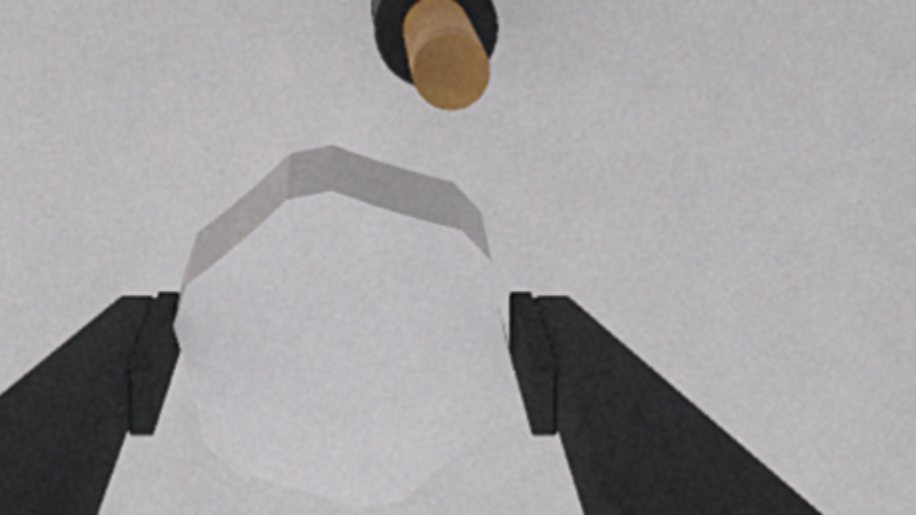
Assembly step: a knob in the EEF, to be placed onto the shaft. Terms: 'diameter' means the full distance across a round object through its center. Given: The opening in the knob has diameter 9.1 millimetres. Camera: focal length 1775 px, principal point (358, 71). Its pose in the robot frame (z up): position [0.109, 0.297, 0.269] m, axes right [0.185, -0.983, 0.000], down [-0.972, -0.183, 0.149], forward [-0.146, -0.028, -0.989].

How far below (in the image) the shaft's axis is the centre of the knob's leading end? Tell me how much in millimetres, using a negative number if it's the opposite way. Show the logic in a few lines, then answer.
Leading end at (345, 296), shaft at (451, 72)
Gap along the axis ≈ 14.3 mm
Pushed straight on, it lands at (346, 262)
Its miss has a component of 190.5 px down in the image
Scale that way ≈ 8.65 px/mm
Offset = 190.5 / 8.65 = 22.0 mm
=> 22.0

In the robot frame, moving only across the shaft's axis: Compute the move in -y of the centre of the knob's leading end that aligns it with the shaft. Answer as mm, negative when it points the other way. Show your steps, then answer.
Move right ≈ 11.8 mm, along [0.19, -0.98, 0.00]
Move down in the image ≈ -22.0 mm, along [-0.98, -0.19, 0.00]
y: 11.8 × -0.98 + -22.0 × -0.19 = -7.4 mm
=> 7.4

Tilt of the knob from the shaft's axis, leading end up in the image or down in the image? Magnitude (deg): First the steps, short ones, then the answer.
Leading end at (345, 296)
10 mm back along its center line: (345, 337)
If it were straight, that would be at (344, 324)
The difference has a component of 13.6 px down in the image
At about 9.59 px/mm, that's 13.6 / 9.59 = 1.4 mm
Its back end leans asin(1.4 / 10) = 8° that way, so its leading end points up in the image
=> Up, 8°

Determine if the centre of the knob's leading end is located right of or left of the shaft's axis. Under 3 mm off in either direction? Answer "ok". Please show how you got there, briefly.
Leading end at (345, 296), shaft at (451, 72)
Gap along the axis ≈ 14.3 mm
Pushed straight on, it lands at (346, 262)
Its miss has a component of 104.5 px left
Scale that way ≈ 8.82 px/mm
Offset = 104.5 / 8.82 = 11.8 mm
=> Left

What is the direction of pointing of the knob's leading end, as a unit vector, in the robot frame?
[0.14, 0.04, -0.99]

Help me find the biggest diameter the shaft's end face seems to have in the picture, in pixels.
78 px

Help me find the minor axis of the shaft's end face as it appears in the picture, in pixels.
76 px

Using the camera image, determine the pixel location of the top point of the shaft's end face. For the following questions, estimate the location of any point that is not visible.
(451, 33)
